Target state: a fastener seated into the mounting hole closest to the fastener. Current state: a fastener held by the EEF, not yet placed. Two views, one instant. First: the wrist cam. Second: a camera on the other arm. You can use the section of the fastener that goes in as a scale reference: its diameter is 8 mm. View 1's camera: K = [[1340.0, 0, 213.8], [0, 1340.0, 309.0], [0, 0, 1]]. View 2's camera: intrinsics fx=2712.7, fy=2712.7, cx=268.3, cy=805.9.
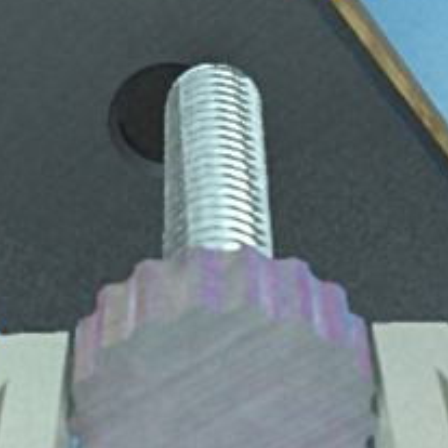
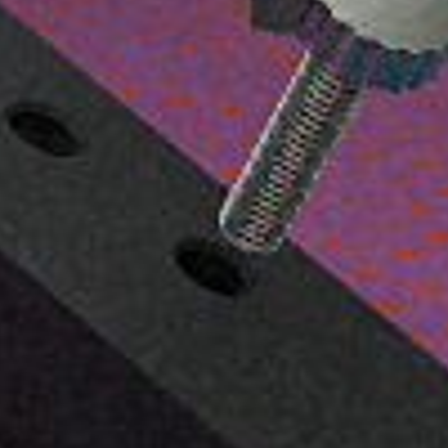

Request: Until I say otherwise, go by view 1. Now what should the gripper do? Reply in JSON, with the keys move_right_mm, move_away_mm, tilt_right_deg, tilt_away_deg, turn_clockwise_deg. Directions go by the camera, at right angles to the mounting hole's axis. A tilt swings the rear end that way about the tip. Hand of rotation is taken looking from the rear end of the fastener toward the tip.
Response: {"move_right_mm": -3.9, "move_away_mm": 2.5, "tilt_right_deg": 5, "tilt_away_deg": -9, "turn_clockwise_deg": 0}
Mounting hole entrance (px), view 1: (169, 121)
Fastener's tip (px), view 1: (213, 103)
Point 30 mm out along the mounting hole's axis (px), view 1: (191, 293)
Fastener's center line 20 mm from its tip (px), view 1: (217, 249)
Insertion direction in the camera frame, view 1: [-0.08, -0.50, 0.86]
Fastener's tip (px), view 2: (247, 232)
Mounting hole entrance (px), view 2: (215, 267)
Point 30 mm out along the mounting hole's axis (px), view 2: (323, 53)
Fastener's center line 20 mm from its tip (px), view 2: (316, 108)
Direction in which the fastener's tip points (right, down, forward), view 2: [-0.39, 0.53, 0.75]
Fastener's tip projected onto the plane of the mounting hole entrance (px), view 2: (235, 256)
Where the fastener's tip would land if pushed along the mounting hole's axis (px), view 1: (210, 87)
